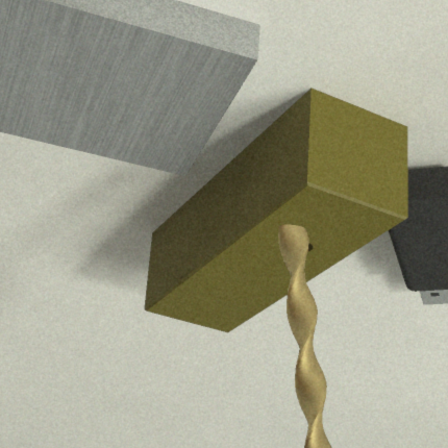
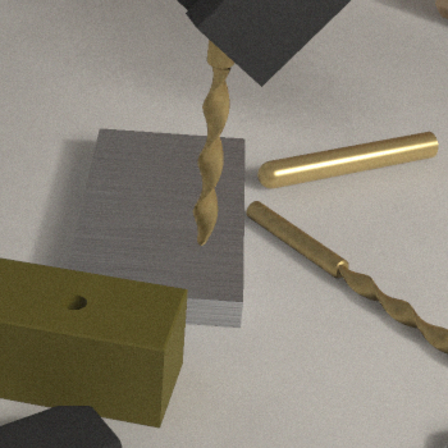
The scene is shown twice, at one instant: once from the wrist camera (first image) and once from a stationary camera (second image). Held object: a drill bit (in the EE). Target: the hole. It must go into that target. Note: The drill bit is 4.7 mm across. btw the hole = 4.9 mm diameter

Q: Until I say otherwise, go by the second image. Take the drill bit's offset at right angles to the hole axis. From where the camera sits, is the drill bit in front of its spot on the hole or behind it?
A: behind
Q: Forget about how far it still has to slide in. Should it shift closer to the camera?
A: Yes
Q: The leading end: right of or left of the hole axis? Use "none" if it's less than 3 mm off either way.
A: right
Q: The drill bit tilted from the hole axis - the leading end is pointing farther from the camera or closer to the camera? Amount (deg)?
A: farther, 9°
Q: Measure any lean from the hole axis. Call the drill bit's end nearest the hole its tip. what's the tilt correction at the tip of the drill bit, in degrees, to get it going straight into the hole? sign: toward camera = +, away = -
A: +9°
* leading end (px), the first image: [292, 228]
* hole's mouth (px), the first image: [299, 246]
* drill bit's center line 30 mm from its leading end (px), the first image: [314, 412]
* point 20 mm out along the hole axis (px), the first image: [295, 348]
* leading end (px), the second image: [202, 237]
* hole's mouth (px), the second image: [74, 302]
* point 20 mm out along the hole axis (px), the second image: [74, 211]
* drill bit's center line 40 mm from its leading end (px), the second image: [221, 58]
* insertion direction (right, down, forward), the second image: [-0.05, 0.81, 0.58]
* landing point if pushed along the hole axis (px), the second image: [199, 280]
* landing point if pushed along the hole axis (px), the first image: [294, 173]
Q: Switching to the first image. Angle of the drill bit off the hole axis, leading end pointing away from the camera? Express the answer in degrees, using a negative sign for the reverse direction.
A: -2
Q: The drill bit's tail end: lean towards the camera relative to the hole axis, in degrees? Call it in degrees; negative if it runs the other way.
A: -2
